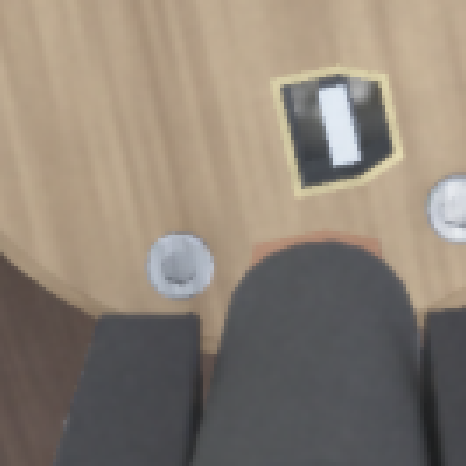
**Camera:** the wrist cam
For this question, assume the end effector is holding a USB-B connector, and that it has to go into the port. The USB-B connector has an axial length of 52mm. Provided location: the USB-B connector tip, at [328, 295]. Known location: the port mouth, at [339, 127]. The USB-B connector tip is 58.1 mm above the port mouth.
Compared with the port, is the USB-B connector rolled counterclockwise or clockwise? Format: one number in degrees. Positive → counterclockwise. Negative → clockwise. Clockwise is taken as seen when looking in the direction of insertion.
0

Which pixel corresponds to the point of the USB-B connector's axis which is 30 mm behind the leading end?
[317, 439]

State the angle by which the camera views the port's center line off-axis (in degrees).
10°

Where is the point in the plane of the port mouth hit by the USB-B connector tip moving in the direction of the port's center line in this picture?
[341, 127]
